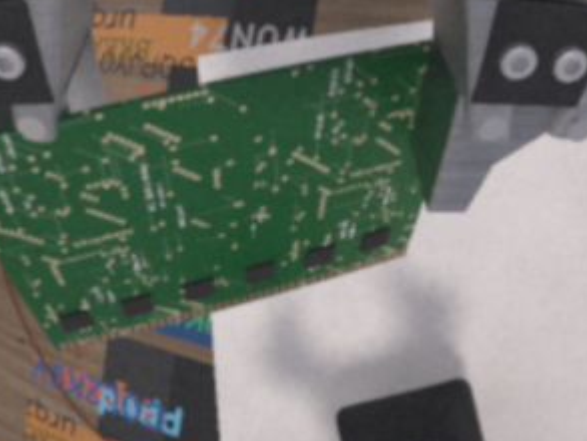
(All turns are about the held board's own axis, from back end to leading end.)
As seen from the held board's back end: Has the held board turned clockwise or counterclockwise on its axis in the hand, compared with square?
counterclockwise
